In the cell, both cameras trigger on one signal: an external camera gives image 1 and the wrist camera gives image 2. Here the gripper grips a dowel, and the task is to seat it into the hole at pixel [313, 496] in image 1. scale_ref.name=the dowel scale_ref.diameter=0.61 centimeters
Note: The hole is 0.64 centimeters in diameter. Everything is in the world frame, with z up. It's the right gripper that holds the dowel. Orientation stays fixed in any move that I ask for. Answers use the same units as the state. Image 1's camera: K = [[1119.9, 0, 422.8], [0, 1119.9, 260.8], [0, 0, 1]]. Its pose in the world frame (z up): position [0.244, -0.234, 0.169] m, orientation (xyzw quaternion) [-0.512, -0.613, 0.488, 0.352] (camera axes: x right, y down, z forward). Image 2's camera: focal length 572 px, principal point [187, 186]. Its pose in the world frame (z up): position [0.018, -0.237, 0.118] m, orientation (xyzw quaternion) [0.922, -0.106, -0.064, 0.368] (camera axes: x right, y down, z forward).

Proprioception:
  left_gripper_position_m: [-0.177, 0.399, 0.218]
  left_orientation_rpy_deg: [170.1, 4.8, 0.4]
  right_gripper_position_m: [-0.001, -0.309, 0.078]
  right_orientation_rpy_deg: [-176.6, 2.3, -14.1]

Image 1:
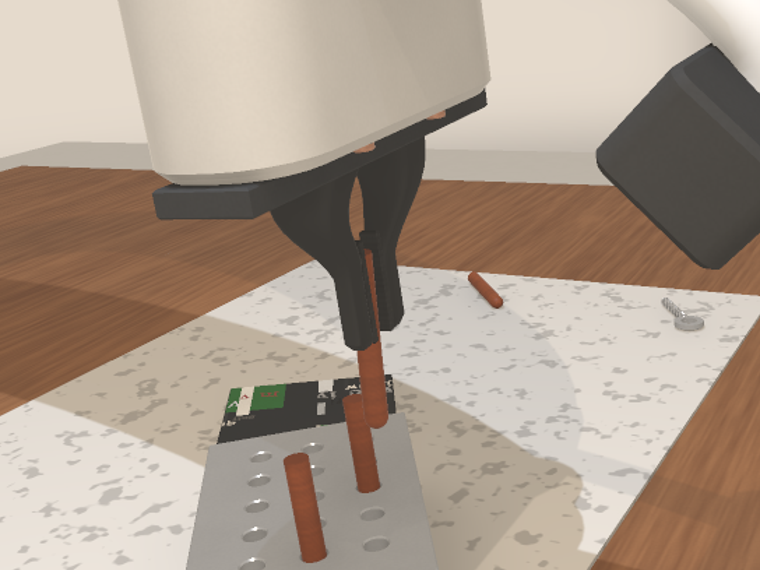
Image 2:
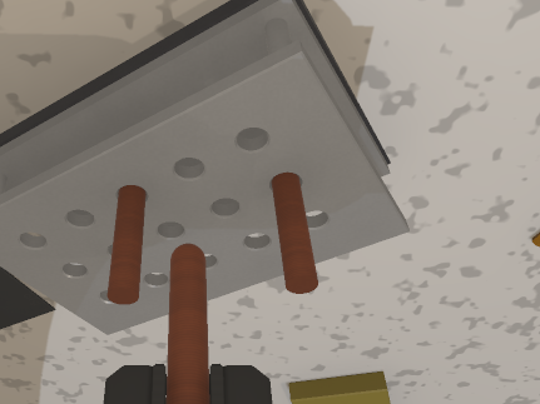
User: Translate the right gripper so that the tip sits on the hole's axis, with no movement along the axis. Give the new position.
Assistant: [-0.012, -0.334, 0.077]

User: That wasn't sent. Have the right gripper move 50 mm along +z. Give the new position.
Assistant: [-0.001, -0.309, 0.128]
